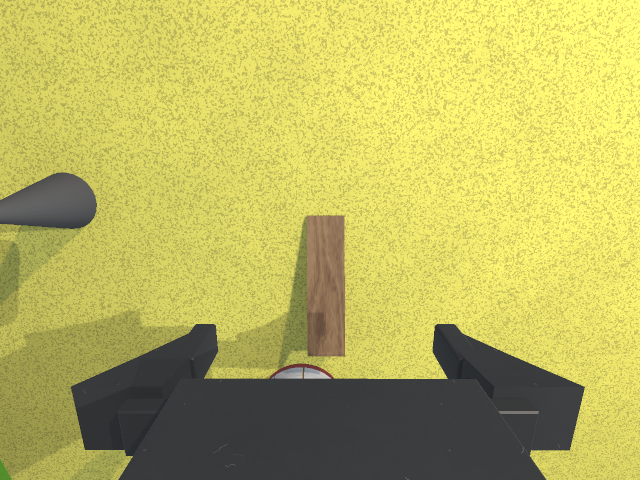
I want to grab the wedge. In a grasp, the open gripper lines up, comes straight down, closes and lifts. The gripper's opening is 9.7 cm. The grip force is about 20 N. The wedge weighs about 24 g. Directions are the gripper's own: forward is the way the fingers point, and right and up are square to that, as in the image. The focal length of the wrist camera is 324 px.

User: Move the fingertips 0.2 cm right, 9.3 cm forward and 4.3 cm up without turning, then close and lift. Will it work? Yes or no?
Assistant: No
